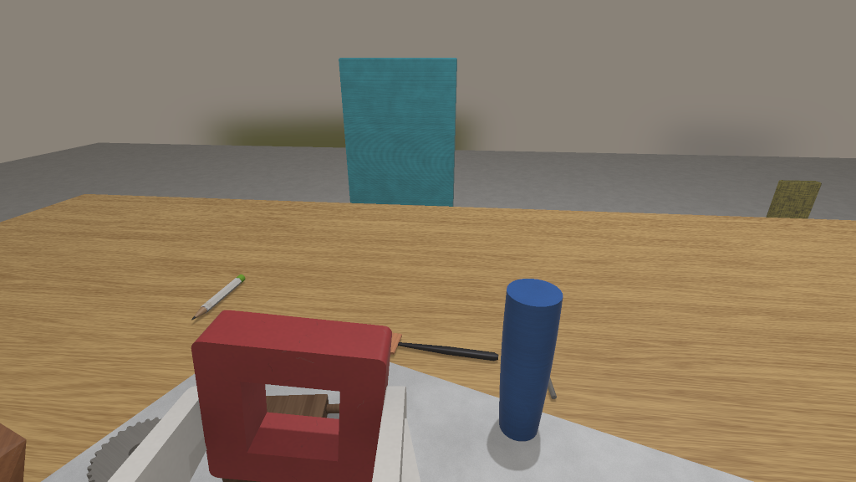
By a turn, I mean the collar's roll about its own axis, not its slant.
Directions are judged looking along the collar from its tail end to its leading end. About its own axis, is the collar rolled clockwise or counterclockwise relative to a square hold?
clockwise
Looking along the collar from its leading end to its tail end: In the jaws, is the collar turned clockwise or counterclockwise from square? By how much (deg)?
6 deg counterclockwise
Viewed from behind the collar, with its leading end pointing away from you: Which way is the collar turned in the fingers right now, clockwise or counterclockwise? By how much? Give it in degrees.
6 deg clockwise
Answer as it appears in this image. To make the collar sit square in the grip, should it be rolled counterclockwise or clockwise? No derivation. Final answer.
counterclockwise
